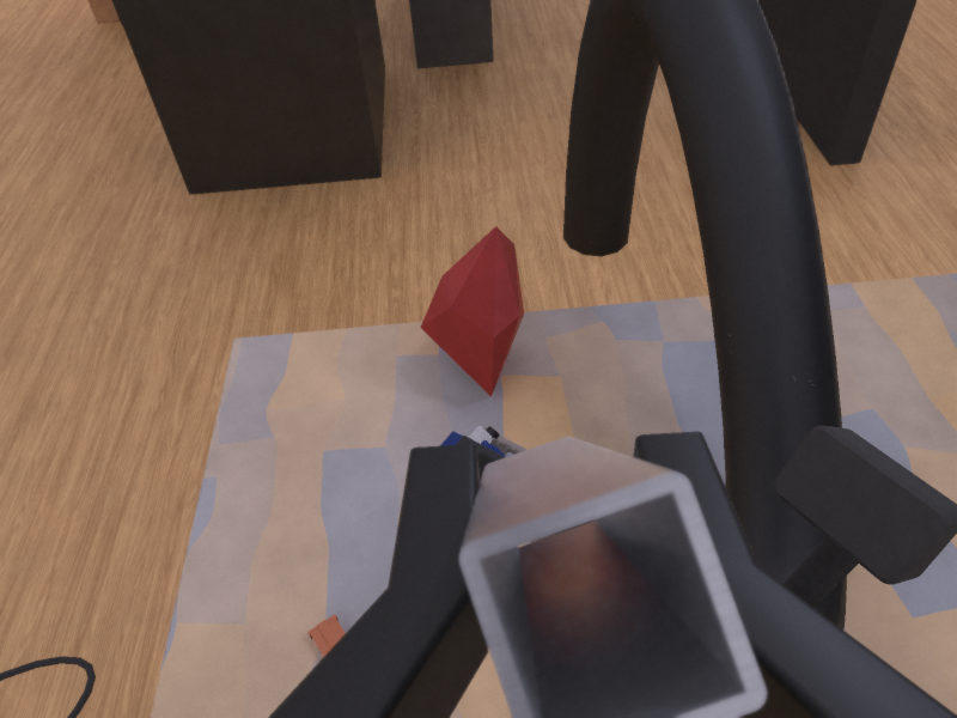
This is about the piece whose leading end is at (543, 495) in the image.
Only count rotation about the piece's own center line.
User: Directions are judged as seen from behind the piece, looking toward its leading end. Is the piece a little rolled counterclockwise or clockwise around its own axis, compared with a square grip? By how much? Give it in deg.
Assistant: Counterclockwise, 16°
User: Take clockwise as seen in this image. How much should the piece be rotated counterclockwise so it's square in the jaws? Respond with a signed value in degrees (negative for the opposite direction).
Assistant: -16
